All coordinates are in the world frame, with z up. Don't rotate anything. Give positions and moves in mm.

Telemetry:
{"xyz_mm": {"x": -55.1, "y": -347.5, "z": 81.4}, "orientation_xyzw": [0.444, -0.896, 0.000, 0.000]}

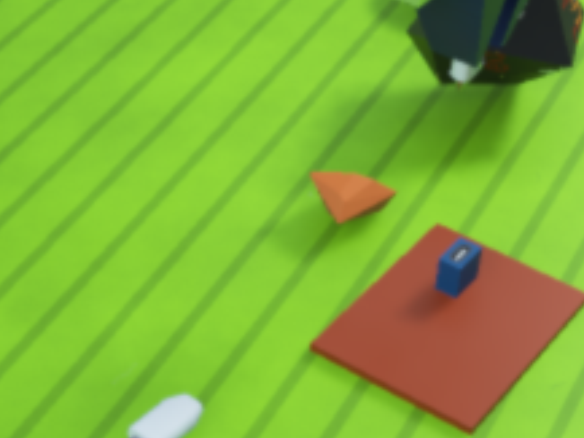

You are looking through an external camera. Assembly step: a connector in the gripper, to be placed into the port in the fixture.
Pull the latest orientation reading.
[0.444, -0.896, 0.000, 0.000]

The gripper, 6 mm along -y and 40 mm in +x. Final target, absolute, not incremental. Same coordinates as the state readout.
{"x": -15.1, "y": -353.5, "z": 81.4}
